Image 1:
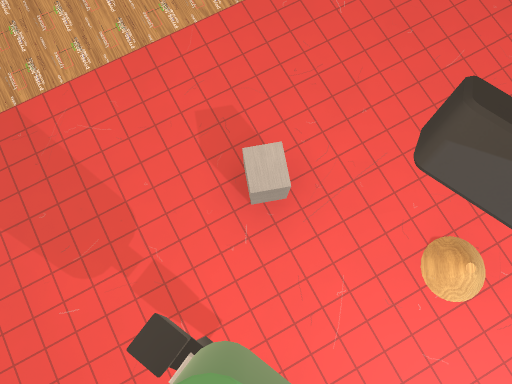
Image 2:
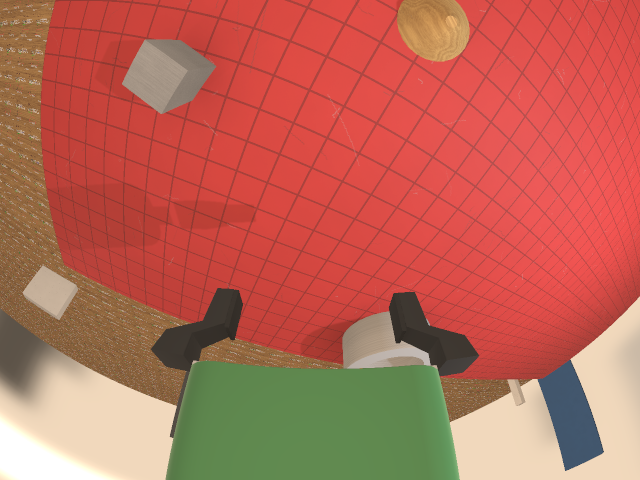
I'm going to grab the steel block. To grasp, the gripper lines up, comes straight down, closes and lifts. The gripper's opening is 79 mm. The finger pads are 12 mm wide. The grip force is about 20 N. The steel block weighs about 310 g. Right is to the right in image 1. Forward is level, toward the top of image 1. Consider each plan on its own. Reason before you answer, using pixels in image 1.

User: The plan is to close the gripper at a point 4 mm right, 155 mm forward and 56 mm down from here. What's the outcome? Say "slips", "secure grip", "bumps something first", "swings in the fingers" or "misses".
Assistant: Open fingertips: (235, 122) and (320, 184)
Their height above the table: 29 mm
Way in: clear.
The fingers overlap it by 12 mm from their tips.
They meet a corner or a slope.
That's too steep for friction to hold.
Answer: slips

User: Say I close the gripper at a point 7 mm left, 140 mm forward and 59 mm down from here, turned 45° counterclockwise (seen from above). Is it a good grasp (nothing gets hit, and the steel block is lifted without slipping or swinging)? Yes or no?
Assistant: Open fingertips: (208, 180) and (314, 166)
Their height above the table: 26 mm
Way in: clear.
The fingers overlap it by 15 mm from their tips.
Width at the pads: 28 mm
Once gripped, the pads press on it head-on.
Weight: about 310 g
Center of mass: (265, 174), 1 mm horizontally from the middle of where it's gripped
The pads can hold that.
Answer: Yes
